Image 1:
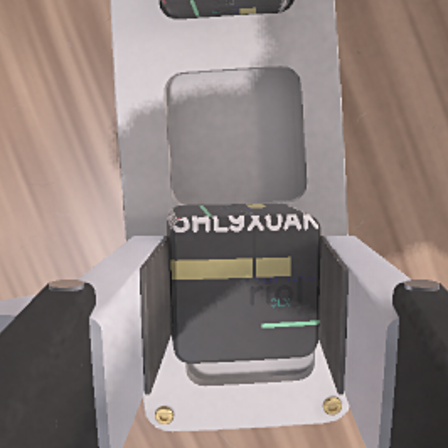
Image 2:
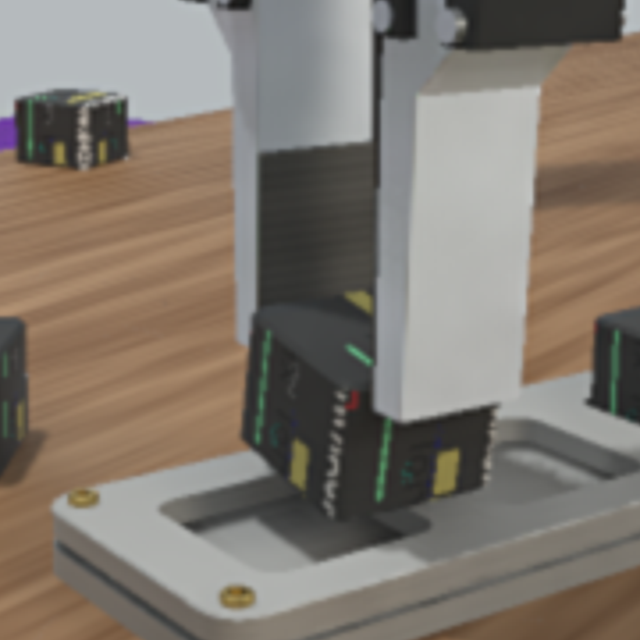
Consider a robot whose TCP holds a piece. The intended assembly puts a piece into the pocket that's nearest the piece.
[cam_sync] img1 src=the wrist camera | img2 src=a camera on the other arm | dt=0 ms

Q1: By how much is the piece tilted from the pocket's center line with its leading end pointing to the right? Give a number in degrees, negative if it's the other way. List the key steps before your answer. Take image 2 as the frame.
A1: Leading end at (361, 462)
10 mm back along its center line: (368, 407)
If it were straight, that would be at (362, 404)
The difference has a component of 5.5 px to the right
At about 6.19 px/mm, that's 5.5 / 6.19 = 0.9 mm
Its back end leans asin(0.9 / 10) = 5° that way, so its leading end points to the left
Answer: -5

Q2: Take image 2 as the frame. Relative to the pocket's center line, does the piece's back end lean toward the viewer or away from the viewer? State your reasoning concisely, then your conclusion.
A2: If it were straight, the piece would be seen about 70° from end-on
It's seen about 62° from end-on
Its back end leans 70 - 62 = 8° toward the viewer, so its leading end points away from the viewer
Answer: Toward

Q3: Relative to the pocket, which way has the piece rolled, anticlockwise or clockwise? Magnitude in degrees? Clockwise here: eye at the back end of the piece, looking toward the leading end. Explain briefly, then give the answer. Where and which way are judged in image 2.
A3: Across its leading end, its midline runs from (284, 479) to (435, 447)
Matched to the pocket, that would run from (287, 481) to (431, 444)
So it's rolled about 4° clockwise
Answer: Clockwise, 4 degrees

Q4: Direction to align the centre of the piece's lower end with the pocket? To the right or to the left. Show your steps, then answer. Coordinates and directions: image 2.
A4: Leading end at (361, 462), pocket at (294, 516)
Gap along the axis ≈ 4.7 mm
Pushed straight in, it lands at (361, 490)
Its miss has a component of 67.0 px to the right
Scale that way ≈ 6.23 px/mm
Offset = 67.0 / 6.23 = 10.8 mm
Answer: Left

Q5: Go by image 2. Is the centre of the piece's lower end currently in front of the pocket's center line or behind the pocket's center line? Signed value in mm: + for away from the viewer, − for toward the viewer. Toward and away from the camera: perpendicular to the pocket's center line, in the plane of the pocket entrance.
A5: 11.6
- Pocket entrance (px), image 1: (247, 322)
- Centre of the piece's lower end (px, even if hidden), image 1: (231, 268)
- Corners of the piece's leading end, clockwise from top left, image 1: (169, 208), (291, 206), (290, 323), (172, 328)
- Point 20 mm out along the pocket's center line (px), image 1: (247, 348)
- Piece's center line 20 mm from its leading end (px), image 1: (245, 287)
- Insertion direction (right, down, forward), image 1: [0.00, -0.12, 0.99]
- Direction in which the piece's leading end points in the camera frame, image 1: [-0.16, -0.12, 0.98]
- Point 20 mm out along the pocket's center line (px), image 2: (295, 394)
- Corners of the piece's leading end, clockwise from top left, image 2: (239, 438), (385, 409), (488, 487), (334, 523)
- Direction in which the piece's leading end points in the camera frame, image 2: [-0.09, 0.93, 0.34]
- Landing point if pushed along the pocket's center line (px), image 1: (232, 264)

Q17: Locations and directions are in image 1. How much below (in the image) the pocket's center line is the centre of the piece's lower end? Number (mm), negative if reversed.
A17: -15.3

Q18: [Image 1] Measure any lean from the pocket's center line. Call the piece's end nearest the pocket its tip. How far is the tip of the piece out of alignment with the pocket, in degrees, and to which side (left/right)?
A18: 9 degrees, left
